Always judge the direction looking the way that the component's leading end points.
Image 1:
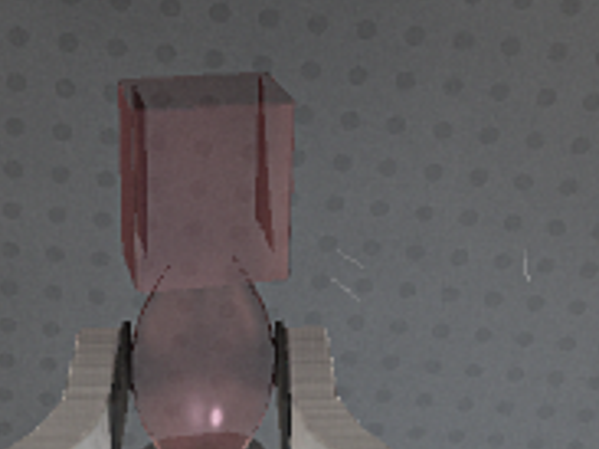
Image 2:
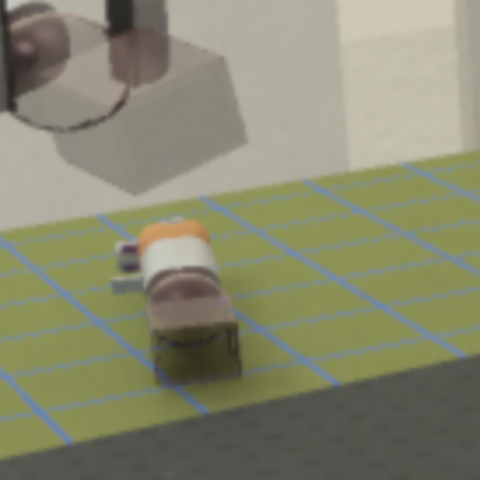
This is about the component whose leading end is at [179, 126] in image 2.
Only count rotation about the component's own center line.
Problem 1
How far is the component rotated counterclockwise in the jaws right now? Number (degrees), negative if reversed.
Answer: -13
